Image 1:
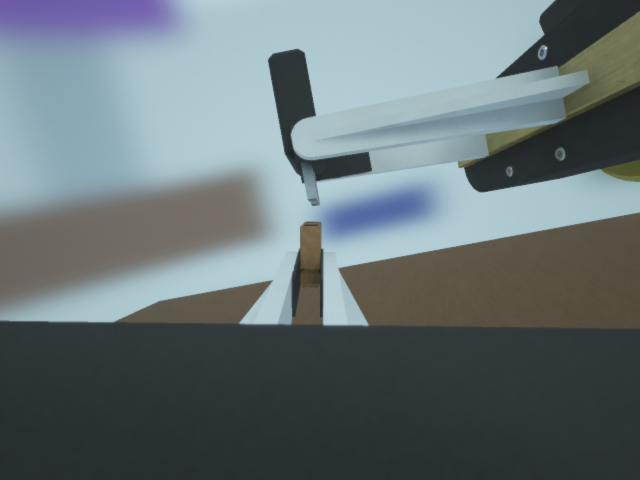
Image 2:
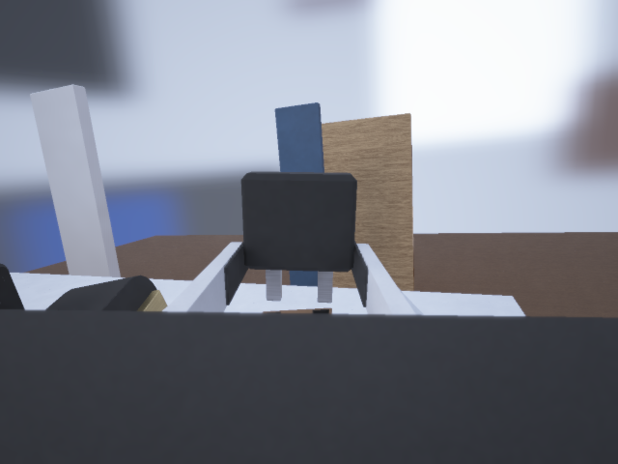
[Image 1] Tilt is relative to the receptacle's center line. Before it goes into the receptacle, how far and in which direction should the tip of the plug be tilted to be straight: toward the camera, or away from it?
6° away from the camera

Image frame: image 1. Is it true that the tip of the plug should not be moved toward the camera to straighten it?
Yes

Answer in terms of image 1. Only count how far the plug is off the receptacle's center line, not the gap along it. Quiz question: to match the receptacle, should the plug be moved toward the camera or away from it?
Toward it

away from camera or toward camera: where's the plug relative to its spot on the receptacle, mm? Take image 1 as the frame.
away from camera, 2.3 mm

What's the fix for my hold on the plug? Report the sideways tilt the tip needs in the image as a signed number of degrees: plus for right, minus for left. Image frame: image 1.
-11°

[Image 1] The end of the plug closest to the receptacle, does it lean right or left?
It leans right.

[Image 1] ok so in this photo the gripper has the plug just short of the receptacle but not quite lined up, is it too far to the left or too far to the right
too far to the right

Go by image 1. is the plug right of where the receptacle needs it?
yes
